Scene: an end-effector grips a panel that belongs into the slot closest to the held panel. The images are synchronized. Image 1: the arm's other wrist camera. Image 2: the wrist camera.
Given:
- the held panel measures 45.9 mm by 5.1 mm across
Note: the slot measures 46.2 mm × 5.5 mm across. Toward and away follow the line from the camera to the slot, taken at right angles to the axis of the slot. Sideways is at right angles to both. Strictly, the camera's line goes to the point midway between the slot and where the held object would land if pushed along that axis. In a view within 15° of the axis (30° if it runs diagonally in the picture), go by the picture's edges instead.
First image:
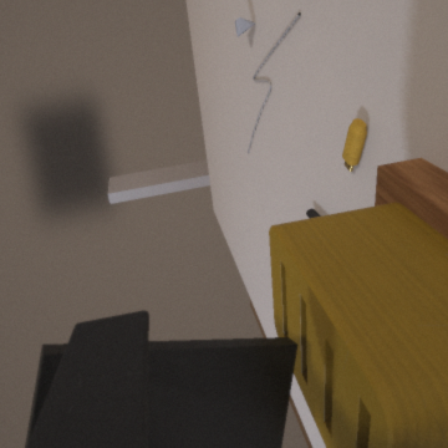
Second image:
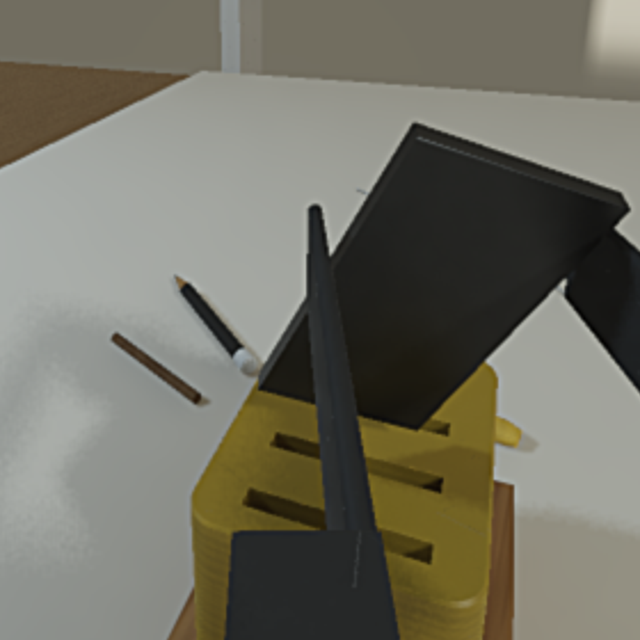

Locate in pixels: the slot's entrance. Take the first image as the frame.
(328, 389)
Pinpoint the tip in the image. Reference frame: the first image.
(283, 402)
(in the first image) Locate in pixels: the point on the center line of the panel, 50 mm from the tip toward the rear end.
(158, 416)
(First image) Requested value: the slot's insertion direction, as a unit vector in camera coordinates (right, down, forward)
[0.98, -0.18, 0.02]
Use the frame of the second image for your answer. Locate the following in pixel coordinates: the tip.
(338, 402)
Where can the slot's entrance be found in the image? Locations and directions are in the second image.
(354, 460)
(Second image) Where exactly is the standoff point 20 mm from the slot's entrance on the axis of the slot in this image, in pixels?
(356, 398)
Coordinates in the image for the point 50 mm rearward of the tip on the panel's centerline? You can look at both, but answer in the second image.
(426, 290)
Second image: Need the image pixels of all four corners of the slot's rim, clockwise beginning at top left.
(277, 431), (442, 476), (440, 492), (270, 445)
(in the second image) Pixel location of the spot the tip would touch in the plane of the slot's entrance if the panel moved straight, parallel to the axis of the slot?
(336, 450)
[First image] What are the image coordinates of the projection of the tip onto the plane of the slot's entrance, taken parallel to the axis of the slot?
(325, 394)
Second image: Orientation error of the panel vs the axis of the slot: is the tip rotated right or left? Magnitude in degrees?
left, 22.4 degrees
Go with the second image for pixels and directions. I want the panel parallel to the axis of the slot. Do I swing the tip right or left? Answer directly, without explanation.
right
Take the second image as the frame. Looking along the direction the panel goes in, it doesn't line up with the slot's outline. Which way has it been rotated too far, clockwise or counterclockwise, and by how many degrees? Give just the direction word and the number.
counterclockwise 19.9
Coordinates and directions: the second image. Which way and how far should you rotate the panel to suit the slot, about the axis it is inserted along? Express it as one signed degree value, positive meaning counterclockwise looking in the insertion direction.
-19.9°
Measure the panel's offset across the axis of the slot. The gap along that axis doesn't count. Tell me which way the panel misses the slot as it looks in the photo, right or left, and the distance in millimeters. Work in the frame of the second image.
Left, 4.8 millimeters
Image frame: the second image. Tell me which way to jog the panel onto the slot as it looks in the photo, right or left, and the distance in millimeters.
Right, 4.8 millimeters
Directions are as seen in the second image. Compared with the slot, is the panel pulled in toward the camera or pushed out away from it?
Pushed out
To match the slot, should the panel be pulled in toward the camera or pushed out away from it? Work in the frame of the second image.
Pulled in
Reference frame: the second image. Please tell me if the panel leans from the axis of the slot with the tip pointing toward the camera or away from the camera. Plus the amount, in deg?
away, 17.9 degrees
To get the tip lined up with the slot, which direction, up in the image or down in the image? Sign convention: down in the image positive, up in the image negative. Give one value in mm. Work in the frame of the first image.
-1.3
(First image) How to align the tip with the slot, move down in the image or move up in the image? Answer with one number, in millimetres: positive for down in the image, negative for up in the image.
-1.3
